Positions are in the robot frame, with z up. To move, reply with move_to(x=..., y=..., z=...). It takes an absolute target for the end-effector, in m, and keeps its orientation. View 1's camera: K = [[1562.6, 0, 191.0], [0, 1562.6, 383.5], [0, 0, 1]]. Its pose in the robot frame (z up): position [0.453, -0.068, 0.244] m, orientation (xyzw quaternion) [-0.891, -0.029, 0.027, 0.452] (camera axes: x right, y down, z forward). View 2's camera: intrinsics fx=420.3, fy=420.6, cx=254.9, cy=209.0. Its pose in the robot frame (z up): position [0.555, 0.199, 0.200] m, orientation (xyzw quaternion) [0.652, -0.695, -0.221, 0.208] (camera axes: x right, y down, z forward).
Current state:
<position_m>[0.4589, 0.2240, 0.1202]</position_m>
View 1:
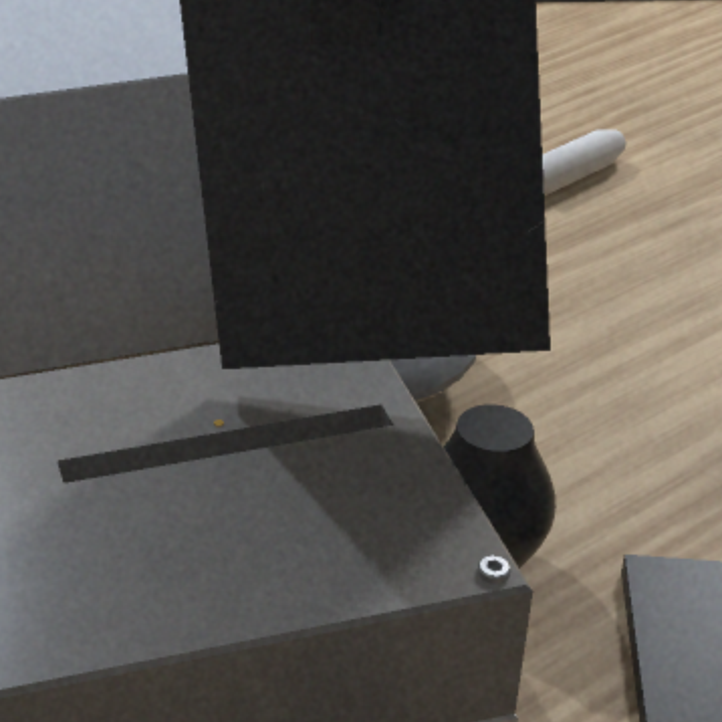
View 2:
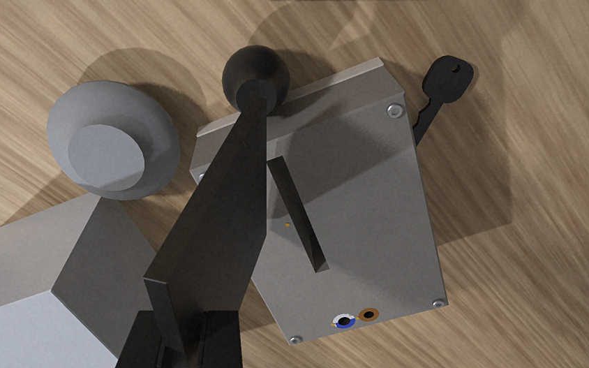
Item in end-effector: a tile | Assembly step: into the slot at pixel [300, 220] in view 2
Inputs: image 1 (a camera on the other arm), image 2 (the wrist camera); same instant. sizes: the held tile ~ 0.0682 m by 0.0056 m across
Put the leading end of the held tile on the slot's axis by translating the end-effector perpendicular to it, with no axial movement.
move_to(x=0.4269, y=0.2067, z=0.1202)

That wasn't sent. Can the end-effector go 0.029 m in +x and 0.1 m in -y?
move_to(x=0.4879, y=0.1240, z=0.1202)
